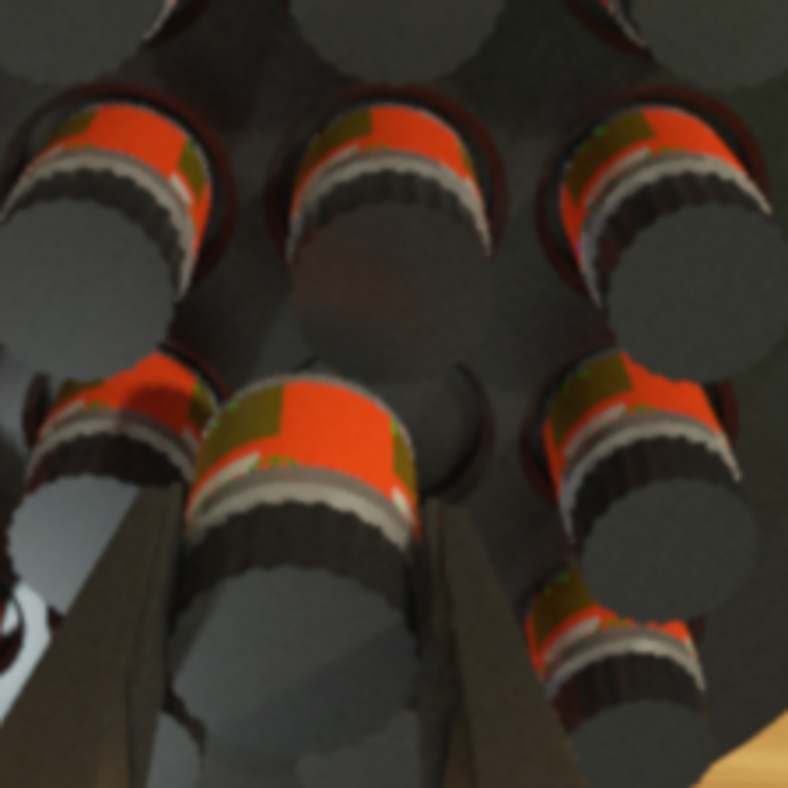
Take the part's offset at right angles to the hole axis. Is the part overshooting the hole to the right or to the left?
left
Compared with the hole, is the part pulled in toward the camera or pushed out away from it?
Pulled in
